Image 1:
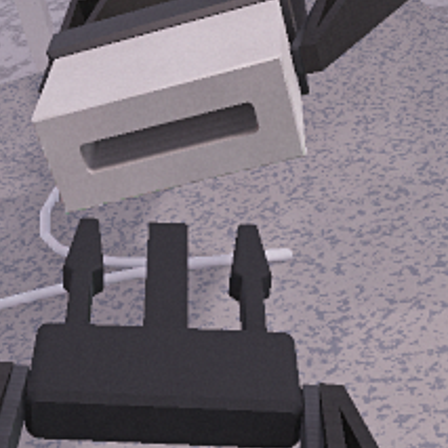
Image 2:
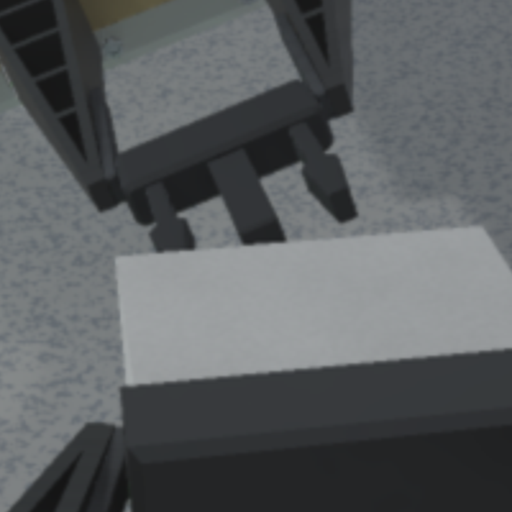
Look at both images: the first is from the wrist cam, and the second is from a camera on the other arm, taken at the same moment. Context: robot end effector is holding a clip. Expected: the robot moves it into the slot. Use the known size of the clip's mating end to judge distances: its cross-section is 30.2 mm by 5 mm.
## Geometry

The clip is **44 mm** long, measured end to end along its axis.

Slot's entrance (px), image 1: (168, 138)
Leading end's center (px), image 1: (167, 235)
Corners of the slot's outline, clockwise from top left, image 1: (77, 145), (252, 100), (260, 132), (88, 174)
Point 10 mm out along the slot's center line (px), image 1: (164, 164)
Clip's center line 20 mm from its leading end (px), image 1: (165, 310)
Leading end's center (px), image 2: (263, 239)
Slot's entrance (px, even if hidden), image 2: (301, 308)
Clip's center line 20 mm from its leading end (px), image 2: (239, 188)
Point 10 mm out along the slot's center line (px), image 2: (287, 270)
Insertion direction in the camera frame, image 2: [0.18, 0.54, -0.82]
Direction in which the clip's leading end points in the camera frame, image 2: [0.21, 0.49, -0.85]
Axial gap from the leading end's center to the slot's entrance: 27 mm
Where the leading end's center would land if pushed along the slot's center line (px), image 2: (297, 337)
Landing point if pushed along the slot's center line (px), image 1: (177, 158)
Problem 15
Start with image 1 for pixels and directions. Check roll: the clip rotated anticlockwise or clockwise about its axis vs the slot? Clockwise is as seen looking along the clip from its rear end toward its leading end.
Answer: Clockwise
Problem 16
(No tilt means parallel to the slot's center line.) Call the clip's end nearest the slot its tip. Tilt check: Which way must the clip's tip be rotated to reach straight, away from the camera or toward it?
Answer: The tip must be rotated 2° away from the camera.
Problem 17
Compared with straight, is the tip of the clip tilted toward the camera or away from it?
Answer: The tip is tilted 2° toward the camera.
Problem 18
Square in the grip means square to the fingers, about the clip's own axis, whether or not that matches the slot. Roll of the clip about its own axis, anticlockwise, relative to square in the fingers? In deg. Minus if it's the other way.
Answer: 0
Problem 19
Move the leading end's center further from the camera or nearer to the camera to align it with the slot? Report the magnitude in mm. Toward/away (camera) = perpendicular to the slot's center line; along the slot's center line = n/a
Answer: 4 mm nearer
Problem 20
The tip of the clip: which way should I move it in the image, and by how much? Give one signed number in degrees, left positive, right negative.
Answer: -3°
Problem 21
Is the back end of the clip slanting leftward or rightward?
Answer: It slants rightward.
